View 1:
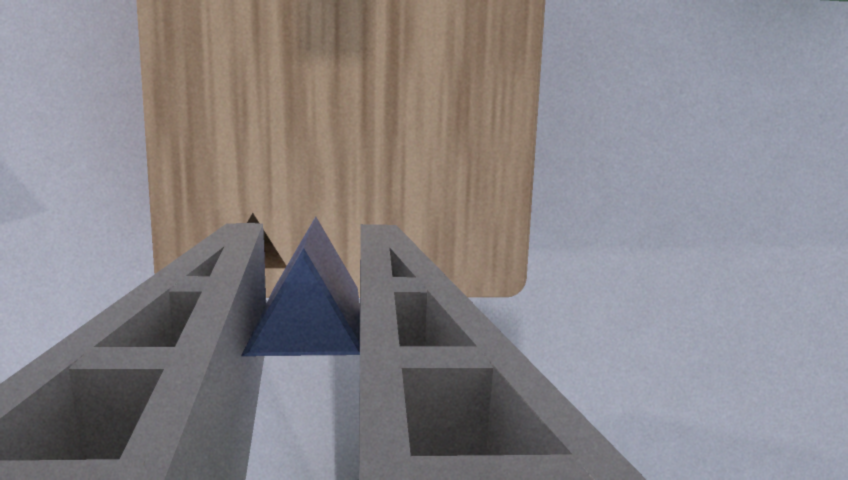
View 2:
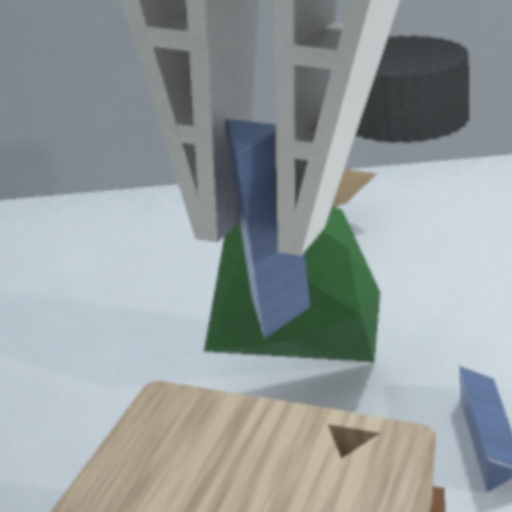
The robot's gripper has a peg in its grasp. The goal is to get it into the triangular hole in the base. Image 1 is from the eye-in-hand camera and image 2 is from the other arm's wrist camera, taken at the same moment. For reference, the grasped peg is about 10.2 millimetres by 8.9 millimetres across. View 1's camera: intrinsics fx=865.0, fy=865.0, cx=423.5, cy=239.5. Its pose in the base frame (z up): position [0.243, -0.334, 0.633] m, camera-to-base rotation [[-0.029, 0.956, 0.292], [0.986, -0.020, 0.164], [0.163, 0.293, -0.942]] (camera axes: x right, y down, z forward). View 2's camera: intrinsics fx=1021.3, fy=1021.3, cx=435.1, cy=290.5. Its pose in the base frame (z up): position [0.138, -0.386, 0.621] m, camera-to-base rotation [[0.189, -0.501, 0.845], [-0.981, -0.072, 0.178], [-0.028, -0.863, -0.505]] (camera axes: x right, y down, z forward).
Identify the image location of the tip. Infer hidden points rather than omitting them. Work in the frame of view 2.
(275, 316)
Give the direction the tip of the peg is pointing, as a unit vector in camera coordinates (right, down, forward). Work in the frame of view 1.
[-0.10, -0.10, 0.99]
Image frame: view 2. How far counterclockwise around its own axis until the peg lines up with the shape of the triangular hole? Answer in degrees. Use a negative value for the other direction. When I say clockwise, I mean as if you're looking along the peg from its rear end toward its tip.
0
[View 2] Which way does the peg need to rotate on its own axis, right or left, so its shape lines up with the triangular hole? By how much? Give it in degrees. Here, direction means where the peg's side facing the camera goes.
0°
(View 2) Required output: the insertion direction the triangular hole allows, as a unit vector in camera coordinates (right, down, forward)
[-0.05, 0.85, 0.52]
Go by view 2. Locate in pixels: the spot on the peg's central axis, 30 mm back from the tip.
(255, 170)
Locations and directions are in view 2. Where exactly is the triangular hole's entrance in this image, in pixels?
(349, 438)
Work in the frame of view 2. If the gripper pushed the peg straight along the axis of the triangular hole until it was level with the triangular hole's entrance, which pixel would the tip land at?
(280, 455)
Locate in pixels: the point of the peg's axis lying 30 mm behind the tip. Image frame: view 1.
(306, 306)
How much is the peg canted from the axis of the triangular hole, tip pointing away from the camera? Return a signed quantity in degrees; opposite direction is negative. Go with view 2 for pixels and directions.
11
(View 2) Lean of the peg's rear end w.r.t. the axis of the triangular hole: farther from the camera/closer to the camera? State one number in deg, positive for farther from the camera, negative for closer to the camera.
-11
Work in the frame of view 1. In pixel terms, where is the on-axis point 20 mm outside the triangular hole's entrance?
(237, 294)
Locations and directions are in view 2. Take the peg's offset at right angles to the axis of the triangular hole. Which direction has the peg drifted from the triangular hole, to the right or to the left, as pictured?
It has drifted to the left.
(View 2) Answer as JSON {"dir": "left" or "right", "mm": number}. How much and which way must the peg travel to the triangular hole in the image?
{"dir": "right", "mm": 13}
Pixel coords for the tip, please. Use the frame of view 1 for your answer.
(315, 263)
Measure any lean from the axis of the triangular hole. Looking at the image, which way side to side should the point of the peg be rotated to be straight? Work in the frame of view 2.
Left
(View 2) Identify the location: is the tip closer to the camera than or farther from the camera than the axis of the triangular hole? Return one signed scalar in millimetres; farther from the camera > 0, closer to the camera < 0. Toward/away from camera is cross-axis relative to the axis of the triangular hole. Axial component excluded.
-4
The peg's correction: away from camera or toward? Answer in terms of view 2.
Away from the camera.
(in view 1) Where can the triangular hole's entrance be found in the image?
(253, 249)
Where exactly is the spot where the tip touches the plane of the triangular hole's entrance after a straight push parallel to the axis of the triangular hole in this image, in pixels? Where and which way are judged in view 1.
(323, 201)
